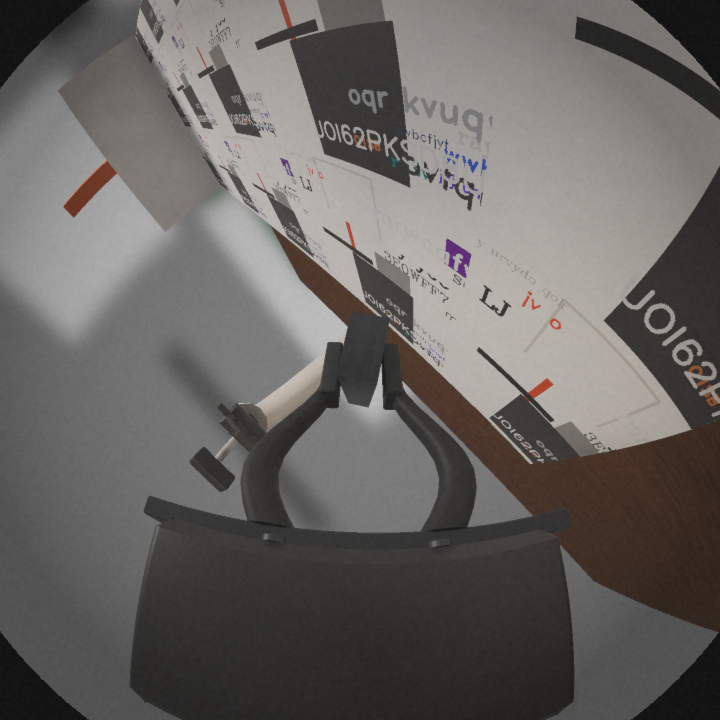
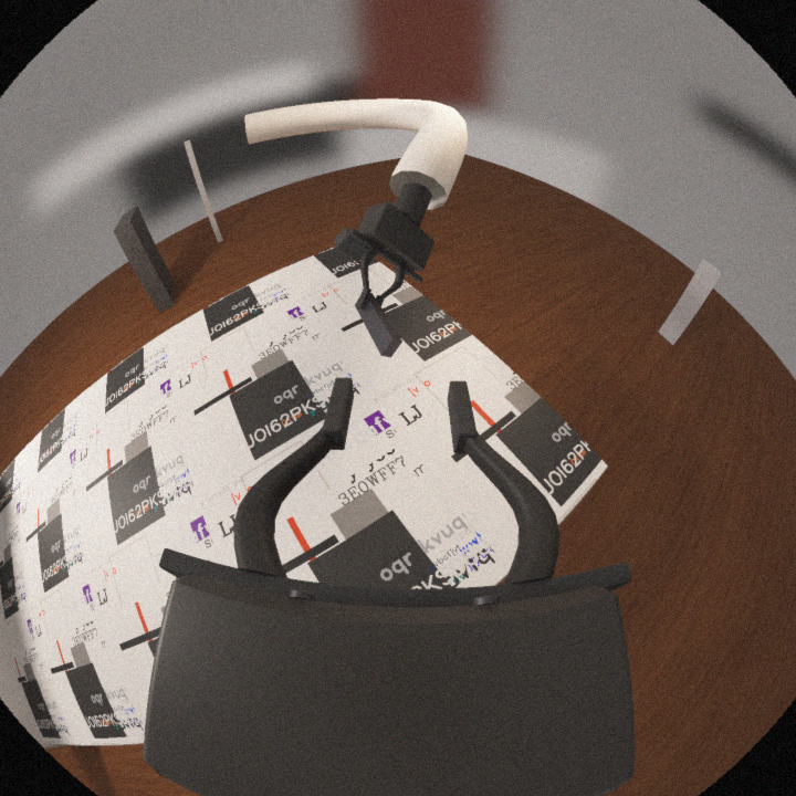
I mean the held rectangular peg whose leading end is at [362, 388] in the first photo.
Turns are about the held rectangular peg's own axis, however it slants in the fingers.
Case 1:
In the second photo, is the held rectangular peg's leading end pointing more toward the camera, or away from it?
Toward

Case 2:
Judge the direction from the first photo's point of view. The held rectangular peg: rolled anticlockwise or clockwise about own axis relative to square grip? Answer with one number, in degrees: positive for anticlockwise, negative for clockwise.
-10

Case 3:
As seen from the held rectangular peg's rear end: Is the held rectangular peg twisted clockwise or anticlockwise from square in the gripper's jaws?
Clockwise

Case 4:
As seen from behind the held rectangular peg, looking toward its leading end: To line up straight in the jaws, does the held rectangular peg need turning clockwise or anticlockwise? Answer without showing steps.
Anticlockwise

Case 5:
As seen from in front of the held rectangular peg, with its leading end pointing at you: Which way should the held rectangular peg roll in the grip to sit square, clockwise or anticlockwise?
Clockwise
